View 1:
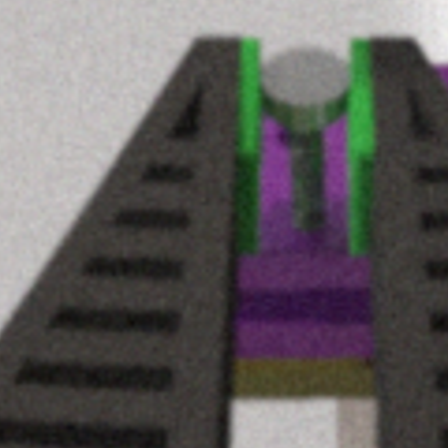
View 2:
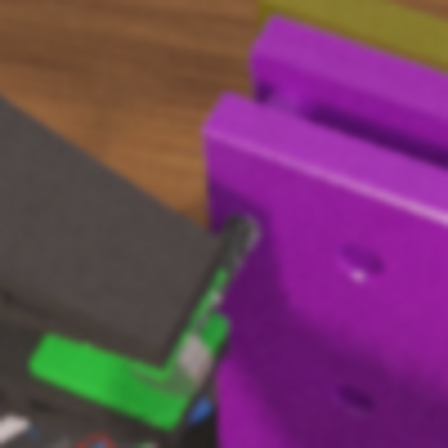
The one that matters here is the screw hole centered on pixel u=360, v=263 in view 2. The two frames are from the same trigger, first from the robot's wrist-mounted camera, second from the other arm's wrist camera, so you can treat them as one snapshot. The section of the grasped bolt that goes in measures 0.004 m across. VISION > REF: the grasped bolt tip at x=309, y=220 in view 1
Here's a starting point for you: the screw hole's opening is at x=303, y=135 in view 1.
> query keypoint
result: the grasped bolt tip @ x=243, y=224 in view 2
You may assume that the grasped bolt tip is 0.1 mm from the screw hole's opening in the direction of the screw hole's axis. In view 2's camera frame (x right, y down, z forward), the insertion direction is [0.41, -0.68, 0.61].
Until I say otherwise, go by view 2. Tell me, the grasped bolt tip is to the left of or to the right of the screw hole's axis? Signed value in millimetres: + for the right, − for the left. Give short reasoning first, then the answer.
Leading end at x=243, y=224, screw hole at x=360, y=263
Gap along the axis ≈ 0.1 mm
Pushed straight in, it lands at x=244, y=223
Its miss has a component of 121.0 px to the left
Scale that way ≈ 8.83 px/mm
Offset = 121.0 / 8.83 = 13.7 mm
=> -13.7
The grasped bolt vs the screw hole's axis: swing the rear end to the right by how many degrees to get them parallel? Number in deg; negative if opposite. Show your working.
Leading end at x=243, y=224
10 mm back along its center line: x=205, y=290
If it were straight, that would be at x=205, y=290
The difference has a component of 0.0 px to the left
At about 8.98 px/mm, that's 0.0 / 8.98 = 0.0 mm
Its rear end leans asin(0.0 / 10) = 0° that way
=> 0
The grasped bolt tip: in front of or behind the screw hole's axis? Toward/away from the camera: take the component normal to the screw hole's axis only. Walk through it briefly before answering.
View 2: leading end at x=243, y=224, screw hole at x=360, y=263
View 1: leading end at x=309, y=220, screw hole at x=303, y=135
Let g be the gap along the axis, d the offset away from view 2's camera, and s the offset to the right in view 2
s ≈ -13.7 mm
In view 2 it looks 2.3 mm out along the axis: 0.85 g + 0.53 d + 0.02 s = 2.3
In view 1 it looks 0.4 mm across the axis (right is positive): 0.96 d + 0.29 s = 0.4
Solving: g = 0.2 mm, d = 4.6 mm
=> behind
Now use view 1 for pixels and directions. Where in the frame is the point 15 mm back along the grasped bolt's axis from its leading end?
x=307, y=122
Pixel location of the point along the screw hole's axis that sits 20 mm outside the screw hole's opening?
x=299, y=3
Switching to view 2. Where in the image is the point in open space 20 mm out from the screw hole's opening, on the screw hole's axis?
x=286, y=403
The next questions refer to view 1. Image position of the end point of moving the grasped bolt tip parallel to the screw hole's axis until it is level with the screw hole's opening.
x=309, y=221
